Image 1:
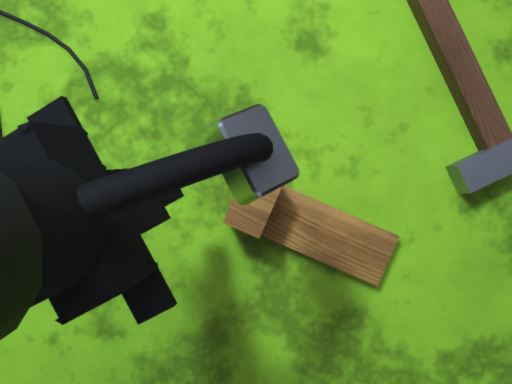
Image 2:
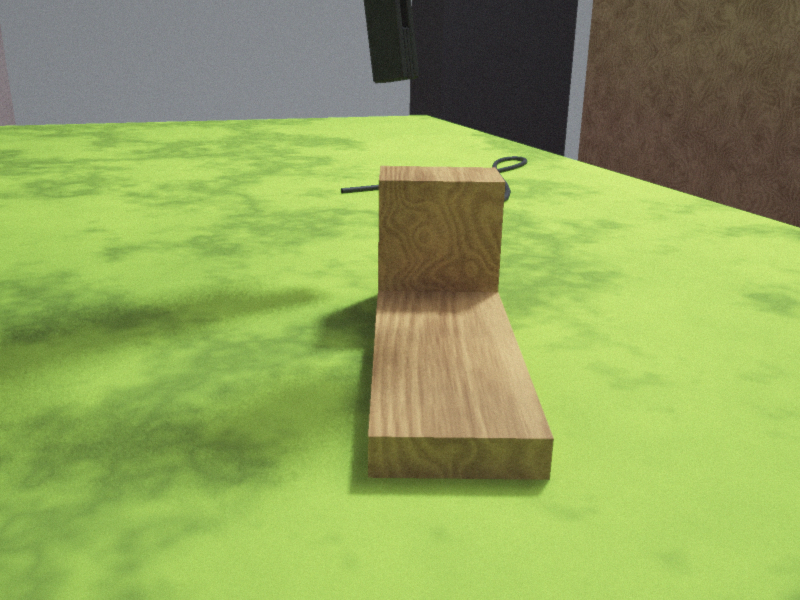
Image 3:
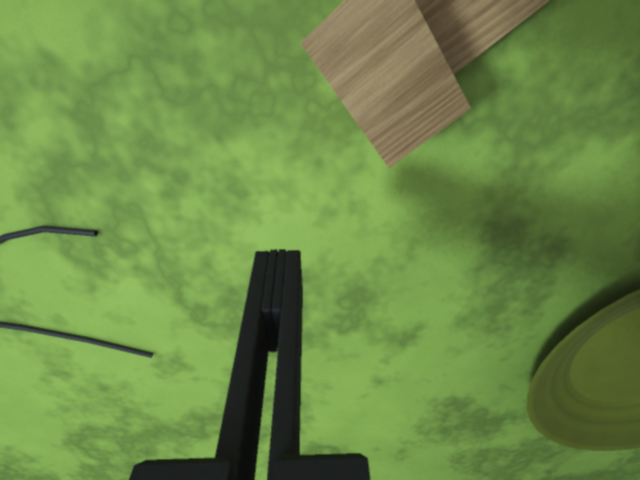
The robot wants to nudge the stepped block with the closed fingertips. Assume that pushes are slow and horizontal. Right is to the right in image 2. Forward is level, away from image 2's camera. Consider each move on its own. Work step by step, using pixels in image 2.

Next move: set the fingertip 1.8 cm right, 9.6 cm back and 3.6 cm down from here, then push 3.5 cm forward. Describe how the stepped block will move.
Center of mass: [440, 290]
Path: [446, 214] to [440, 192]
The line of the push goes through the center of mass.
That leaves almost no lever to turn it.
Answer: It slides along with almost no turn.

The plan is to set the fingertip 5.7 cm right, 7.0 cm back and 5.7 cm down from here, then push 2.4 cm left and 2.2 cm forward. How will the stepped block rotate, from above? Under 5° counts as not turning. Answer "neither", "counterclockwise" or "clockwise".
Center of mass: [440, 290]
Path: [545, 252] to [475, 236]
Looking along the push, its line passes 3.9 cm right of the center of mass.
Pushing on the right turns it counterclockwise.
Answer: counterclockwise

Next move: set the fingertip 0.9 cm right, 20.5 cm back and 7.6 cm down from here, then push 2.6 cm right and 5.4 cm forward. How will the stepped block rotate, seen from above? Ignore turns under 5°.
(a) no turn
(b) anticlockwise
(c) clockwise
Center of mass: [440, 290]
Path: [426, 508] to [512, 396]
Looking along the push, its line passes 4.4 cm right of the center of mass.
Pushing on the right turns it counterclockwise.
Answer: b

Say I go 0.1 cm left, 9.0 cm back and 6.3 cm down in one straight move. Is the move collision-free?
Path of the gripper's tip: [396, 80] to [388, 283]
Height above the table: 8.5 cm to 2.2 cm
After 5.2 cm, a finger hits the stepped block at [380, 166].
Answer: No
